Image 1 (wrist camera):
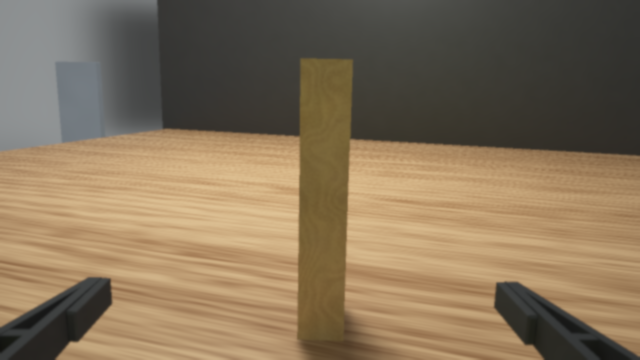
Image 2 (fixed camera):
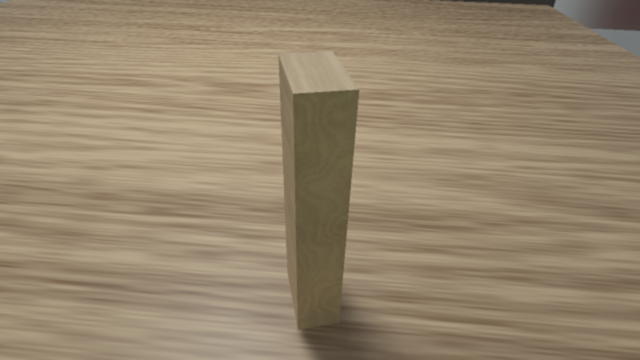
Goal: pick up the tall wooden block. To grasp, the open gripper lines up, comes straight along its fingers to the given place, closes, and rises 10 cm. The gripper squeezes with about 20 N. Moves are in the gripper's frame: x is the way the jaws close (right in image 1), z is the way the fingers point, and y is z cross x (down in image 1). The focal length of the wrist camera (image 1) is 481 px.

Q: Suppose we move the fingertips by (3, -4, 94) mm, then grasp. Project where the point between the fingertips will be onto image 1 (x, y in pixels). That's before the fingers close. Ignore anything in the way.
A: (313, 195)

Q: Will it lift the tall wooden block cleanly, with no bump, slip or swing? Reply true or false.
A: true

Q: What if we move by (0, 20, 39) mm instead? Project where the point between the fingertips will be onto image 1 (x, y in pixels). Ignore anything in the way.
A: (305, 297)

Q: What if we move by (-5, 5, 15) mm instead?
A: (289, 286)
